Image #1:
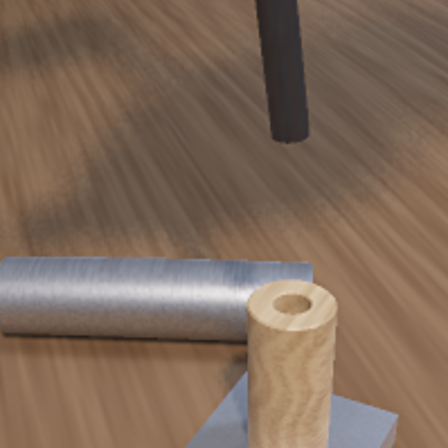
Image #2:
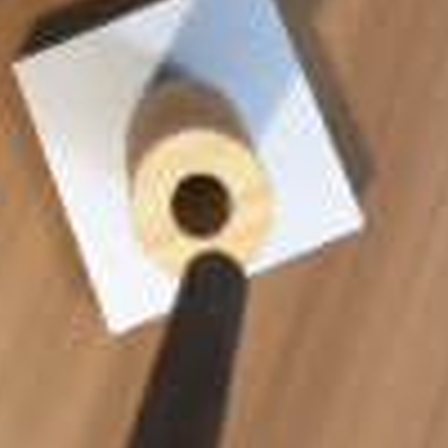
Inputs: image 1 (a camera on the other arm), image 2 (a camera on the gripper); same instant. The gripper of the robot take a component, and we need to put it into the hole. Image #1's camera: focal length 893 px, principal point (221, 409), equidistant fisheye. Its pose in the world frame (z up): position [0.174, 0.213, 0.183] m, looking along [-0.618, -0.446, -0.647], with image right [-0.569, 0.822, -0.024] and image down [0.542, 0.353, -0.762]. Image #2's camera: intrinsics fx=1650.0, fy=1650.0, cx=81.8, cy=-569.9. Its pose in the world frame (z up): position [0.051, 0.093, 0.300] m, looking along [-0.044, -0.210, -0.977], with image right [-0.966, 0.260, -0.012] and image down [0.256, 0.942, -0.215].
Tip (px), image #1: (290, 134)
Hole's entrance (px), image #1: (292, 302)
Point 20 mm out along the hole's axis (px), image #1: (294, 208)
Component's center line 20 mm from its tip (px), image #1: (278, 25)
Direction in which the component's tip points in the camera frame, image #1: [0.13, 0.70, 0.70]
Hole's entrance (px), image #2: (201, 205)
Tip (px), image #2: (214, 285)
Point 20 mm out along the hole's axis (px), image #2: (212, 251)
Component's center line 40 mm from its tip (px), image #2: (175, 438)
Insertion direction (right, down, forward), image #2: [0.01, 0.21, 0.98]
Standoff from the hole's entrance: 34.4 mm
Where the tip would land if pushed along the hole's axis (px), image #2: (195, 200)
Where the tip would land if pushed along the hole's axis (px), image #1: (287, 303)
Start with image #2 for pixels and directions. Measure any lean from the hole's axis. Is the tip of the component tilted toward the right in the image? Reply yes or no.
yes
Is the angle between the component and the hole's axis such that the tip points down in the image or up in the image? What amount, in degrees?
0 degrees
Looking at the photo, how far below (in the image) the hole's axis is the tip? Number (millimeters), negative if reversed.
-0.5
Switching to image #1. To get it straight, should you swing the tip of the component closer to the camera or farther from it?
closer
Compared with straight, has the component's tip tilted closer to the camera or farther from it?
Farther from the camera.
